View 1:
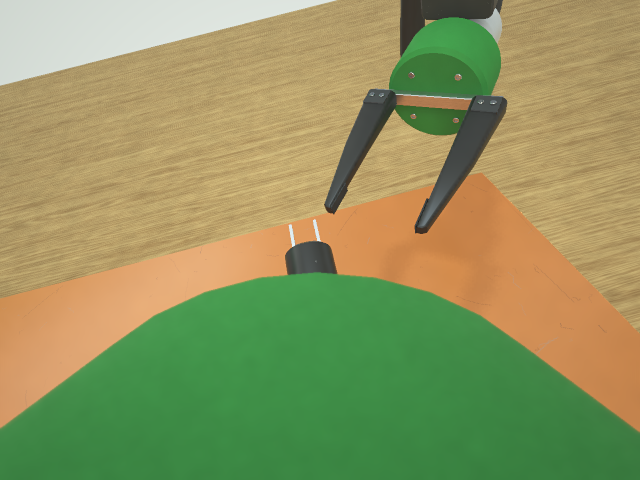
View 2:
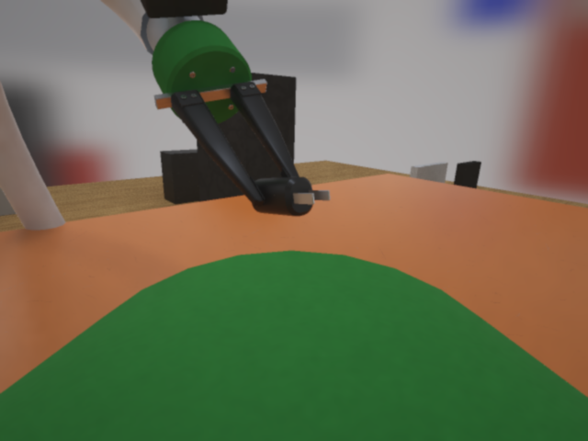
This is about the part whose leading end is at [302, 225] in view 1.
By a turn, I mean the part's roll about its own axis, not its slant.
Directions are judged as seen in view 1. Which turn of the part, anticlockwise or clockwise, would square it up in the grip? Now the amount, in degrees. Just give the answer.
6° clockwise

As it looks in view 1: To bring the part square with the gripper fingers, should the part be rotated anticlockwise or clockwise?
Clockwise
